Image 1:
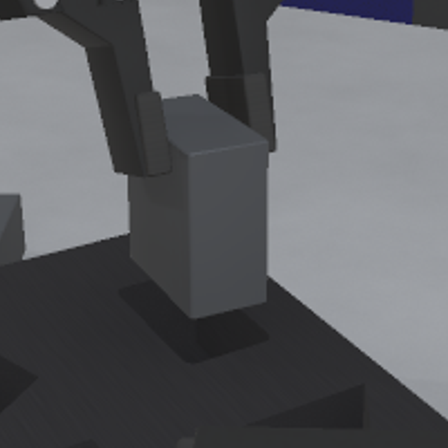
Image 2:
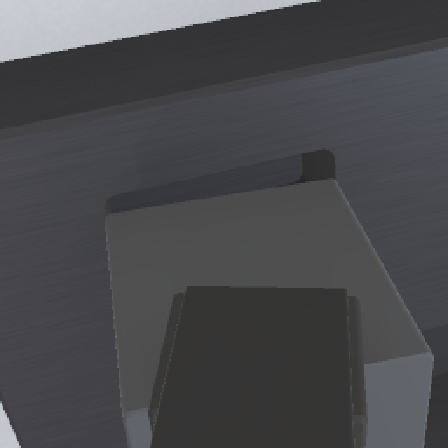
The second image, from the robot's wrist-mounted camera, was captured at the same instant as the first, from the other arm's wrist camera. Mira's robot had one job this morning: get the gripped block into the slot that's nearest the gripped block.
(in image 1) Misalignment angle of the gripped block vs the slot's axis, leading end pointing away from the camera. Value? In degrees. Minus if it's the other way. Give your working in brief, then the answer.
Leading end at [196, 279]
30 mm back along its center line: [194, 154]
If it were straight, that would be at [192, 156]
The difference has a component of 2.4 px further from the camera
At about 1.83 px/mm, that's 2.4 / 1.83 = 1.3 mm
Its rear end leans asin(1.3 / 30) = 2° that way, so its leading end points nearer to the camera
=> -2
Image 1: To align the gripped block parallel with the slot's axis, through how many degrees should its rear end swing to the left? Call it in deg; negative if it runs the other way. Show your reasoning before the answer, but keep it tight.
Leading end at [196, 279]
30 mm back along its center line: [194, 154]
If it were straight, that would be at [192, 156]
The difference has a component of 1.6 px to the right
At about 4.66 px/mm, that's 1.6 / 4.66 = 0.3 mm
Its rear end leans asin(0.3 / 30) = 1° that way, so its leading end points to the left
=> 1
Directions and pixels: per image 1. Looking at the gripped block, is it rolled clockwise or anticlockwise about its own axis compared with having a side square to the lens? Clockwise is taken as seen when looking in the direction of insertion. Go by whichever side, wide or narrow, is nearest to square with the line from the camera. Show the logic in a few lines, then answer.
Across its leading end, its midline runs from [158, 287] to [233, 271]
Square to the camera, that would run from [155, 279] to [237, 278]
So it's rolled about 24° anticlockwise
=> Anticlockwise
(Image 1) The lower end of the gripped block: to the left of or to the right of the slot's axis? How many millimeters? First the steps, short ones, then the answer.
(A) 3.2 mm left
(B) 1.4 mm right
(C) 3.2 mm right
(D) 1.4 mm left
Leading end at [196, 279], slot at [191, 313]
Gap along the axis ≈ 7.5 mm
Pushed straight in, it lands at [197, 307]
Its miss has a component of 6.1 px to the right
Scale that way ≈ 4.42 px/mm
Offset = 6.1 / 4.42 = 1.4 mm
=> B
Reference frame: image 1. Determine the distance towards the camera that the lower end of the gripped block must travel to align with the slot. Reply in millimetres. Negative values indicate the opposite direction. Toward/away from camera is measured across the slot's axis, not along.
2.5
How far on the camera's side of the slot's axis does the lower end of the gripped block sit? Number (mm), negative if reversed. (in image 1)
-2.5
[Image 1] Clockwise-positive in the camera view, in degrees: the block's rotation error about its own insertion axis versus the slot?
3°
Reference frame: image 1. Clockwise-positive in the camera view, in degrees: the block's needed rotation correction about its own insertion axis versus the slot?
-3°
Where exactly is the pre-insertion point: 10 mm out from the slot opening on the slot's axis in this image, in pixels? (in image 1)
[190, 274]
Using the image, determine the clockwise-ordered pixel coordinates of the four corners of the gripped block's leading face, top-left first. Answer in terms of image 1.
[128, 257], [200, 242], [268, 302], [191, 321]
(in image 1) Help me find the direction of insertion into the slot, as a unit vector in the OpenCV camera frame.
[-0.01, 0.90, 0.43]
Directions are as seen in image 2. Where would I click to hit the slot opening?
[227, 223]
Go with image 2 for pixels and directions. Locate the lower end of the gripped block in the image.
[226, 243]
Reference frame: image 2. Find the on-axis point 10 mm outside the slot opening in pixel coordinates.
[241, 262]
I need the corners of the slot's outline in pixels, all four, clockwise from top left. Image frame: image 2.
[100, 198], [334, 146], [338, 245], [126, 297]
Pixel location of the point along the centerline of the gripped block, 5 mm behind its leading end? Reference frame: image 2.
[232, 263]
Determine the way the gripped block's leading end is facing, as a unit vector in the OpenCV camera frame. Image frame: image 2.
[-0.21, -0.53, 0.83]
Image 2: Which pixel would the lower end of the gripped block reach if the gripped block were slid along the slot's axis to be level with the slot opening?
[216, 214]
